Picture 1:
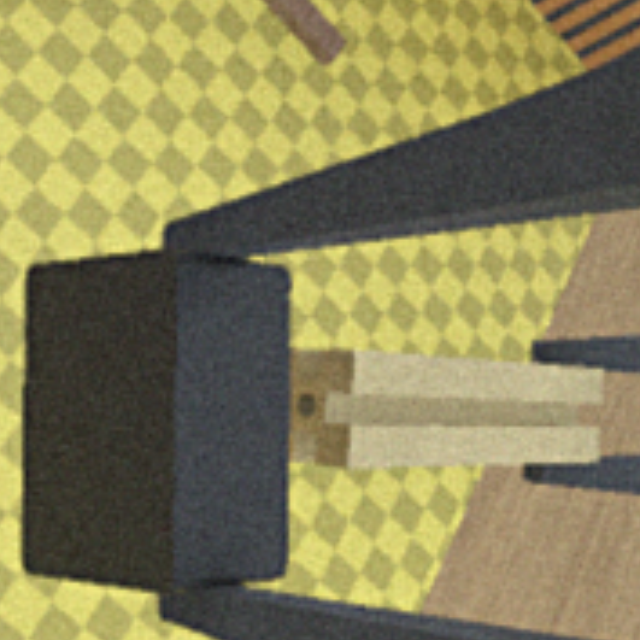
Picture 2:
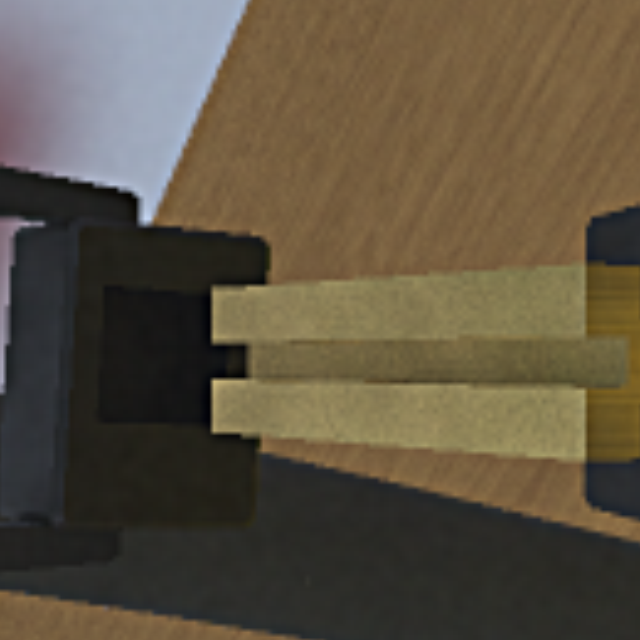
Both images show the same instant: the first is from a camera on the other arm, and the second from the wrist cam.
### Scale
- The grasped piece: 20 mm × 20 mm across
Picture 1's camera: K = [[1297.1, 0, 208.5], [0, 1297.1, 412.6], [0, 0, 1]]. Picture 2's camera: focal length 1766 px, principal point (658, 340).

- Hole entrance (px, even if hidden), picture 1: (218, 401)
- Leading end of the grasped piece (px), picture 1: (306, 406)
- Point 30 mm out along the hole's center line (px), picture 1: (338, 405)
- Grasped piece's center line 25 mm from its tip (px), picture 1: (391, 408)
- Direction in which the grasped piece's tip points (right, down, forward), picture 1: [-0.70, -0.01, -0.72]
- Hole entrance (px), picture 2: (165, 357)
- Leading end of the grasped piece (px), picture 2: (277, 360)
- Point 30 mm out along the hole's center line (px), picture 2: (253, 357)
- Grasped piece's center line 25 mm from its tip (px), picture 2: (364, 361)
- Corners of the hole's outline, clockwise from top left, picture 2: (104, 285), (231, 296), (224, 426), (96, 421)
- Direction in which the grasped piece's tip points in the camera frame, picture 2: [-0.63, 0.01, 0.78]
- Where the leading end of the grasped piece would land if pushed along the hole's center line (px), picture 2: (196, 360)
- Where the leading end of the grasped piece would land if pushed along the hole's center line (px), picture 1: (195, 402)

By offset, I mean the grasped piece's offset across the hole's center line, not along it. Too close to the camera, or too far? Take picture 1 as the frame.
Too far.

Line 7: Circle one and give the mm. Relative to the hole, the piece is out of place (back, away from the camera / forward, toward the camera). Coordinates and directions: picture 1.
Back, away from the camera, 5.0 mm

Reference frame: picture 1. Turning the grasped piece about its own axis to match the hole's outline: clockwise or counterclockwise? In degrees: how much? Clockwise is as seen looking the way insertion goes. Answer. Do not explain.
3.0° clockwise

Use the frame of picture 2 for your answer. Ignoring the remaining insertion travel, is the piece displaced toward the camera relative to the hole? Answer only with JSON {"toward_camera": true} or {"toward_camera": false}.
{"toward_camera": false}

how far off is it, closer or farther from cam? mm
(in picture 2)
farther, 5.0 mm
